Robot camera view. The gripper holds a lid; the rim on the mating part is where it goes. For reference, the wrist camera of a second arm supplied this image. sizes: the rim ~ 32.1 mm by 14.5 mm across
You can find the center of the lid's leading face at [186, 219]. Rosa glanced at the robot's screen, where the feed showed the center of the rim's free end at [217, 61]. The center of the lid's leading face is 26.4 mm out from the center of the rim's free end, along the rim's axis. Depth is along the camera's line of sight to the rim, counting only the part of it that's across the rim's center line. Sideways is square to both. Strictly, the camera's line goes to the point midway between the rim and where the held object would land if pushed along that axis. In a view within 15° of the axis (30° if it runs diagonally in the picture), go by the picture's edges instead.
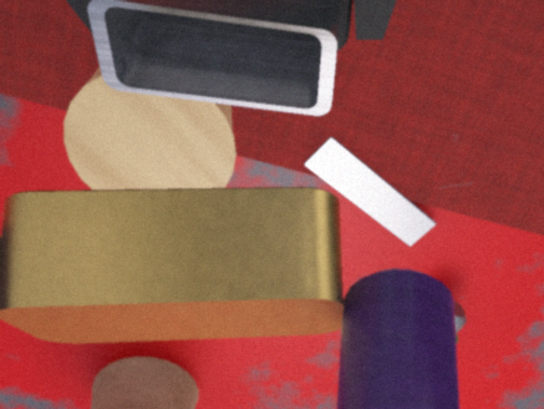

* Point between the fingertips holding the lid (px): [186, 269]
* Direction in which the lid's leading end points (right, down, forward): [-0.06, -0.97, 0.25]
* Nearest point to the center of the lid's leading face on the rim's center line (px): [182, 203]
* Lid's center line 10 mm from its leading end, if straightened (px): [170, 286]
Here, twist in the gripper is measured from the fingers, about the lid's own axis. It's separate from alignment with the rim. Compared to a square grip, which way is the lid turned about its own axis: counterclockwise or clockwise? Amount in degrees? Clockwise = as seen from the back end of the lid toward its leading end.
Counterclockwise, 6°
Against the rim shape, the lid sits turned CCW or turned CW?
CCW
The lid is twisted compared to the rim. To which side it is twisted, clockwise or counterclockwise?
Counterclockwise
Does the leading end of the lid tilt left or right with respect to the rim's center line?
Left
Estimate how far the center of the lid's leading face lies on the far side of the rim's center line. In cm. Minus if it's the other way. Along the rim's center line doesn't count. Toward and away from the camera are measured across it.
0.3
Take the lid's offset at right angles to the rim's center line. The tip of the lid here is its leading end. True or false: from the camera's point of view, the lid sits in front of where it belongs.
False
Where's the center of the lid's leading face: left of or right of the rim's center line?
Right
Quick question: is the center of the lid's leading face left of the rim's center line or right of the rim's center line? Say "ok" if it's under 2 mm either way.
ok
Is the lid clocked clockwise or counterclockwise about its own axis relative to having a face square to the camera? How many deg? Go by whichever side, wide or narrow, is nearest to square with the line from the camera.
Counterclockwise, 11°
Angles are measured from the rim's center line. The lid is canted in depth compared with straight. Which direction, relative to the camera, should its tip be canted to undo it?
Away from the camera
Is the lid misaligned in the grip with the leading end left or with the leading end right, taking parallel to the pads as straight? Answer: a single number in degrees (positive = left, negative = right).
8
